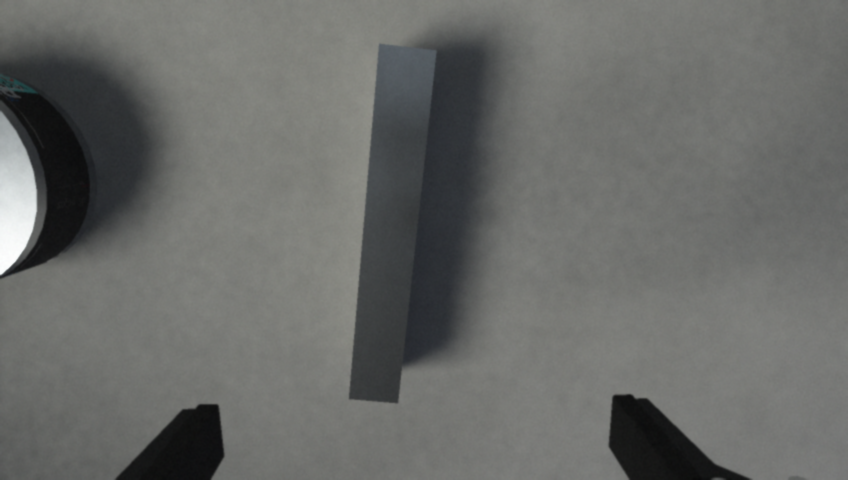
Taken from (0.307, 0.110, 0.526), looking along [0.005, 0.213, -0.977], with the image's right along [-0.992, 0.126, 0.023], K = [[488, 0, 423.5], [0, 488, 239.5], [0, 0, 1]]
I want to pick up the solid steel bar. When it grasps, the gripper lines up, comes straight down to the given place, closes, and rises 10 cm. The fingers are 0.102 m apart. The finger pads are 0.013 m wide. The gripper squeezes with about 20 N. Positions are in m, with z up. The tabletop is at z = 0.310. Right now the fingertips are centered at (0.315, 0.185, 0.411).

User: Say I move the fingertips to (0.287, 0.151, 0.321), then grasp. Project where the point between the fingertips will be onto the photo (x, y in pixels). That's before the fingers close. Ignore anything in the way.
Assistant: (470, 226)

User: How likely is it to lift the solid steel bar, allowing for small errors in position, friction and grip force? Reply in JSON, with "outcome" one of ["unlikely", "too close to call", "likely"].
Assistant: {"outcome": "likely"}

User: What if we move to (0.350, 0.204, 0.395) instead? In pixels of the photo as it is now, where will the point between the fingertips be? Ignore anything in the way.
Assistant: (311, 466)

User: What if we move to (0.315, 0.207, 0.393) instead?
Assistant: (426, 455)

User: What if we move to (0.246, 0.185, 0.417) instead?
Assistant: (690, 405)

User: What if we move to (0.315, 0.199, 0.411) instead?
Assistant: (424, 471)

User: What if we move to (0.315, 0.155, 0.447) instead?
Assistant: (397, 395)

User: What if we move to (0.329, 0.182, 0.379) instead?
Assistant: (372, 367)
